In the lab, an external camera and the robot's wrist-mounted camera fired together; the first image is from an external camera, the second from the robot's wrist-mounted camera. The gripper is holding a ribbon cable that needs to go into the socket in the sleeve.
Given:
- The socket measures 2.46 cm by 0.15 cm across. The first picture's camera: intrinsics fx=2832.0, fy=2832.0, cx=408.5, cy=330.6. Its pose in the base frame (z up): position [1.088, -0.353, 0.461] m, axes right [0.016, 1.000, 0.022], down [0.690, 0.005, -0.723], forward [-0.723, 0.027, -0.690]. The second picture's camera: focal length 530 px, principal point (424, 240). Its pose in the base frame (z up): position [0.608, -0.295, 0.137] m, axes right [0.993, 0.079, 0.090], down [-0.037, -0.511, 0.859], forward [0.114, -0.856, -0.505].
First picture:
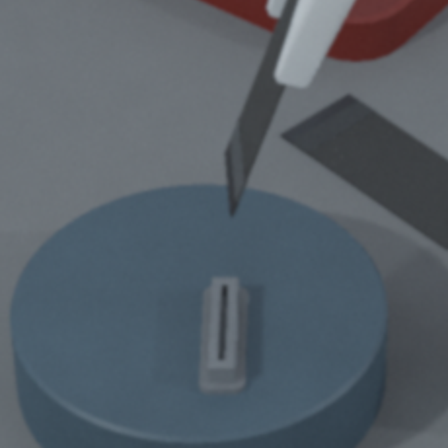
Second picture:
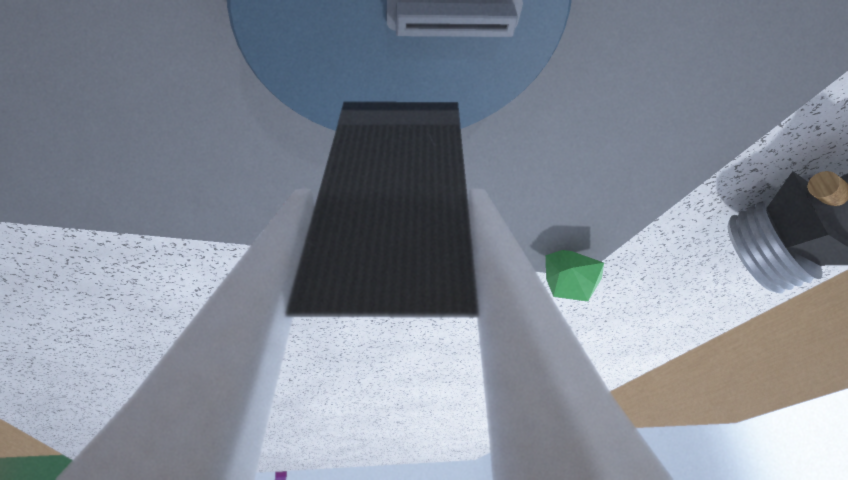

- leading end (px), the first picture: (228, 184)
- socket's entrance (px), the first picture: (223, 320)
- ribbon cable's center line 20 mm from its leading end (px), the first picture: (258, 111)
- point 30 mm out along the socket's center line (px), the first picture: (220, 219)
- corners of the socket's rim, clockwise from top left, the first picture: (221, 283), (228, 283), (224, 359), (218, 359)
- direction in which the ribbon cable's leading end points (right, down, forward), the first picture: [-0.35, 0.76, 0.55]
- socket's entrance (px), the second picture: (457, 27)
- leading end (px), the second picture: (400, 103)
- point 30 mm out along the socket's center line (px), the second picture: (474, 120)
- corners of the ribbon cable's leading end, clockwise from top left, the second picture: (344, 101), (457, 101), (457, 105), (344, 105)
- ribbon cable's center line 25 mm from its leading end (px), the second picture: (395, 167)
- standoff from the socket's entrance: 26 mm
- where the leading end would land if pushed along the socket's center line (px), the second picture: (393, 21)
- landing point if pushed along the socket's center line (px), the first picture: (231, 273)
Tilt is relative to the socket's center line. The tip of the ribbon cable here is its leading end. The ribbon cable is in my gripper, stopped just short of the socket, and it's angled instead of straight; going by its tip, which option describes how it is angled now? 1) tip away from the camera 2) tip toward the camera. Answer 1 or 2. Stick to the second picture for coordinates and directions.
1
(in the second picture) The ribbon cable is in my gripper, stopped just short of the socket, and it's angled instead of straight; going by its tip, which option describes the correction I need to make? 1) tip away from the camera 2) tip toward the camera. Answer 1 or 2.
2
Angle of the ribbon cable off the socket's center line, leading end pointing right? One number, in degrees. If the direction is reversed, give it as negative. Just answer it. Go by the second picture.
2.8
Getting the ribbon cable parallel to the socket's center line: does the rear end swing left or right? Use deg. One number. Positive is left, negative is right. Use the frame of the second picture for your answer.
-2.8
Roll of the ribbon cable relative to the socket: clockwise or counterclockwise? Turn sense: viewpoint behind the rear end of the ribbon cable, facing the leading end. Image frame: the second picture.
counterclockwise
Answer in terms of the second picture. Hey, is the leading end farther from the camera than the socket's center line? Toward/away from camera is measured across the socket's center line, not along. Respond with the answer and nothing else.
no
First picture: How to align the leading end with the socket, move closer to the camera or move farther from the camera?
closer
